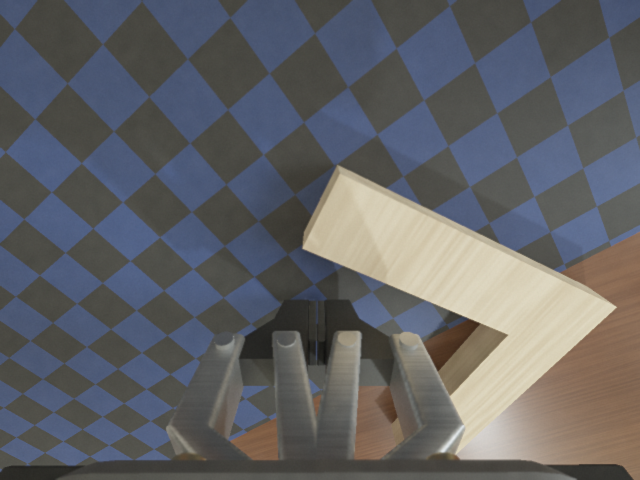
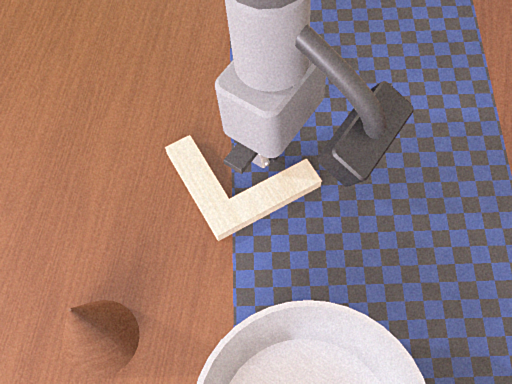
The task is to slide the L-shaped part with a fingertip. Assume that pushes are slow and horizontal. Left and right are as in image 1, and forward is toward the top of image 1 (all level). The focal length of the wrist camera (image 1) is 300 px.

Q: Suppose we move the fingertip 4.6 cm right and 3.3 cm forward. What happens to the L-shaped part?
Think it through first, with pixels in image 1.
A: The push goes from (316, 312) to (489, 212).
In image 1, it goes mostly right.
The center of mass is at (462, 329).
The push's line passes above the center of mass.
Pushing right, above the center of mass, turns it clockwise.
Answer: It slides, and turns clockwise by about 40° (seen from above).

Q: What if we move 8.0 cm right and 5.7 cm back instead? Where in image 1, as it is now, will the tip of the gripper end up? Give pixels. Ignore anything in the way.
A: (521, 429)

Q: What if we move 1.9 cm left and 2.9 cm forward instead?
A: (244, 226)

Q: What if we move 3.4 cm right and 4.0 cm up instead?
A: (496, 444)
